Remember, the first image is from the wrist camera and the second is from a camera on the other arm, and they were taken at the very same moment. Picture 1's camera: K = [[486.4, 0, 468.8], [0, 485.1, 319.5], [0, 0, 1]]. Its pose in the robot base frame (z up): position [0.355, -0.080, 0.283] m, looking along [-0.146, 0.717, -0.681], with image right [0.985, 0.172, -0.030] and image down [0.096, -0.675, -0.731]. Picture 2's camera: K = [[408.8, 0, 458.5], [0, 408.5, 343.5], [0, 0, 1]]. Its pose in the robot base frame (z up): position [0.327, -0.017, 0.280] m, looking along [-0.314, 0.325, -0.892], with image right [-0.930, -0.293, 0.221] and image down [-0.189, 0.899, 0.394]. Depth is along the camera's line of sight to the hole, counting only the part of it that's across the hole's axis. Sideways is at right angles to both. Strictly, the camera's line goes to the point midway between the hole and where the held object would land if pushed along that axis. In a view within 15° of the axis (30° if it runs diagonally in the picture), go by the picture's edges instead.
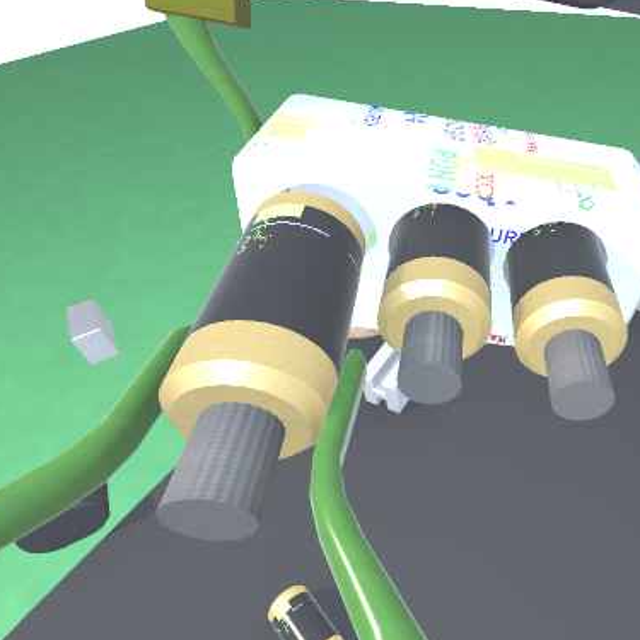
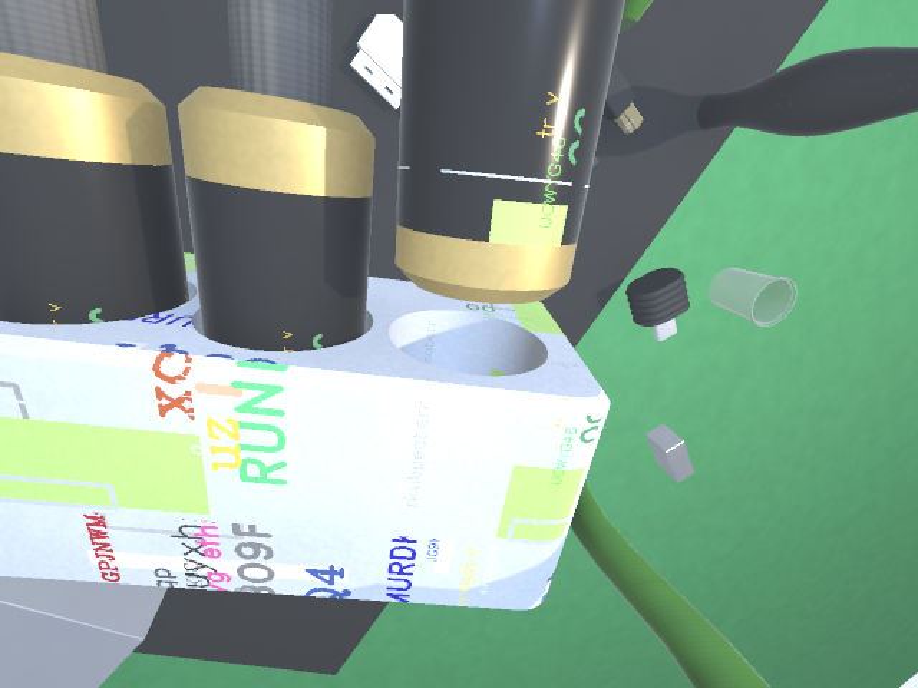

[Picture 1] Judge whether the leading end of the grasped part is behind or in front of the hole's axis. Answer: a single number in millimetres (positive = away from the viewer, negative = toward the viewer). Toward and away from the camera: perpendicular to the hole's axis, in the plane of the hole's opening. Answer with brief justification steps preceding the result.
Picture 1: leading end at (311, 234), hole at (322, 234)
Picture 2: leading end at (480, 284), hole at (468, 337)
Let g be the gap along the axis, d the offset away from picture 1's camera, and s the offset to the right in picture 1
s ≈ -1.8 mm
In picture 1 it looks 1.0 mm out along the axis: 0.58 g + 0.81 d + 0.01 s = 1.0
In picture 2 it looks 6.7 mm out along the axis: 0.93 g + 0.36 d + 0.1 s = 6.7
Solving: g = 9.6 mm, d = -5.6 mm
So: -5.6
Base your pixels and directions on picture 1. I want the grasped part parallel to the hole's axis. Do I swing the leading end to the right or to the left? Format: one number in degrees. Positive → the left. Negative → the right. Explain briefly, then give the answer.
Leading end at (311, 234)
50 mm back along its center line: (223, 480)
If it were straight, that would be at (199, 472)
The difference has a component of 25.2 px to the right
At about 9.47 px/mm, that's 25.2 / 9.47 = 2.7 mm
Its rear end leans asin(2.7 / 50) = 3° that way, so its leading end points to the left
So: -3
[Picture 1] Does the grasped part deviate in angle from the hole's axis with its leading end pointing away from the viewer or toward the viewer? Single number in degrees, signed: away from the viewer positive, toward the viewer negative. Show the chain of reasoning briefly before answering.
If it were straight, the grasped part would be seen about 36° from end-on
It's seen about 37° from end-on
Its rear end leans 37 - 36 = 1° away from the viewer, so its leading end points toward the viewer
So: -1
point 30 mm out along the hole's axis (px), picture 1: (280, 330)
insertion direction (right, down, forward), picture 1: [0.01, -0.67, 0.75]
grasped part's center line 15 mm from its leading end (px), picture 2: (495, 148)
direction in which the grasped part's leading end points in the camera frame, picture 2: [-0.09, 0.92, 0.37]
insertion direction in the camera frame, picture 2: [-0.14, 0.91, 0.39]
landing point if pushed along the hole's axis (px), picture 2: (468, 354)
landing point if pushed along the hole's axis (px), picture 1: (323, 209)
